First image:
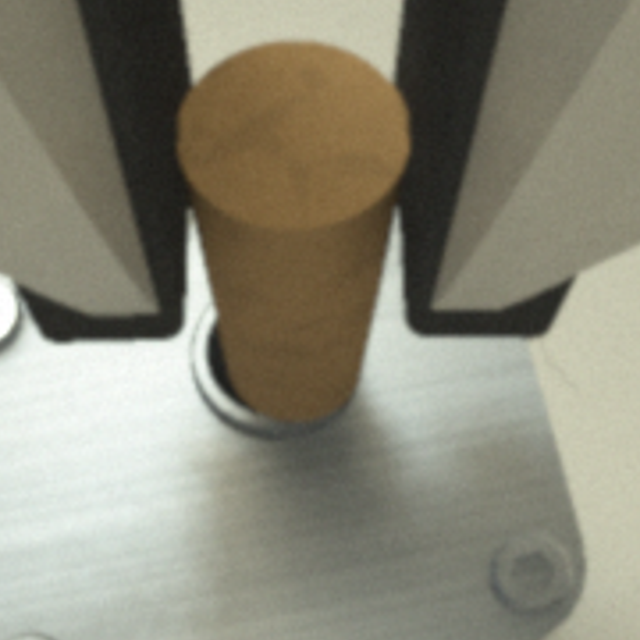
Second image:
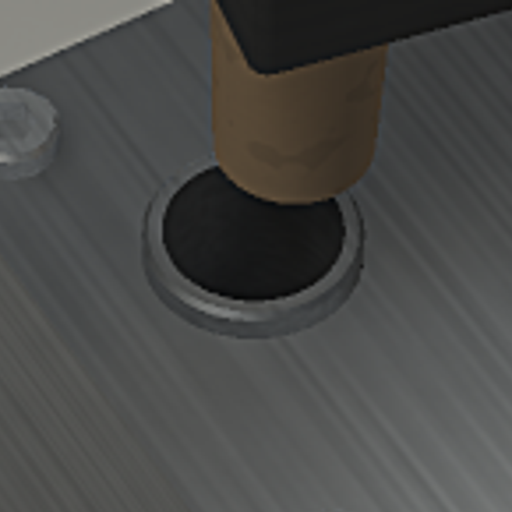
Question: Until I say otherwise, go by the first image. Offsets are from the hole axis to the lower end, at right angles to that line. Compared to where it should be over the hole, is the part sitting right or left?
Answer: right
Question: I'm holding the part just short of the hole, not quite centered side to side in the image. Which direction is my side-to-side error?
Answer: Rightward.
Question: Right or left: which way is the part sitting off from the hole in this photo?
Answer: right
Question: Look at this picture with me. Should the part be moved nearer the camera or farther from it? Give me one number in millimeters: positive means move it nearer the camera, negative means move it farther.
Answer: -3 mm
